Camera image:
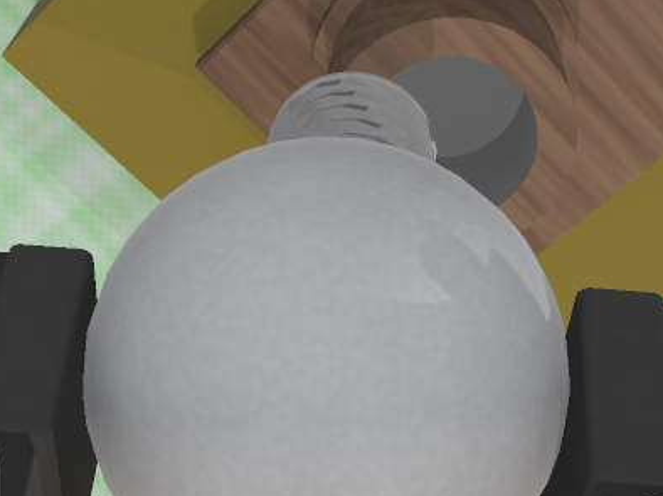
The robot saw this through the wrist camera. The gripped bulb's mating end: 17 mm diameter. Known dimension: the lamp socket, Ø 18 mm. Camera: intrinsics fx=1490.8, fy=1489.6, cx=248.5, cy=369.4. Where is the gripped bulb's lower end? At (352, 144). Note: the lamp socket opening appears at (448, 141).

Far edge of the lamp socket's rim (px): (446, 221)
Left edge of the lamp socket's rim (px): (359, 143)
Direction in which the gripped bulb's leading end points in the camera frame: [0.11, -0.60, 0.79]
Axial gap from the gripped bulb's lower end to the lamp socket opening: 3.0 mm
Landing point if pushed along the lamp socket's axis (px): (352, 132)

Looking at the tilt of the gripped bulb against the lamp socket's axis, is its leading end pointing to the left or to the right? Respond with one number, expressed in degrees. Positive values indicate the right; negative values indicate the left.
2

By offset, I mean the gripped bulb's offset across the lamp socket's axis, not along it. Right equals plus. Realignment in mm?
9.6 mm

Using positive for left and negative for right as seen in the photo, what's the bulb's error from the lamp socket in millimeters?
+9.6 mm

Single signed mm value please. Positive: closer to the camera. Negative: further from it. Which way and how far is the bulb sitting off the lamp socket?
1.1

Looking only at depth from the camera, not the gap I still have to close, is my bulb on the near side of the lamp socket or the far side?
It's on the near side.

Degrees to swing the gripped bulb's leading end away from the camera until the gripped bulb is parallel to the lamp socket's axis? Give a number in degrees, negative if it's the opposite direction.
6

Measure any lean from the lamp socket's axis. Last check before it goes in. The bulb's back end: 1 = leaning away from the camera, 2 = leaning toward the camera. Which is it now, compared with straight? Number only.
1
